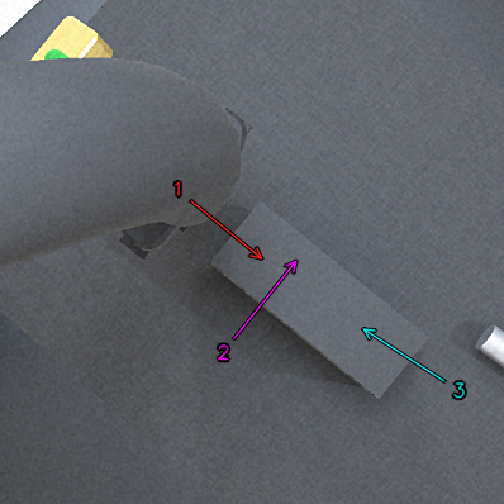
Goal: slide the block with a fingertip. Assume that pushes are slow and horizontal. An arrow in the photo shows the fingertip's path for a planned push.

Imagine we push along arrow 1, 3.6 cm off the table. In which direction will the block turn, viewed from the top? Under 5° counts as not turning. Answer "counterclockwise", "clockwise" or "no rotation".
no rotation
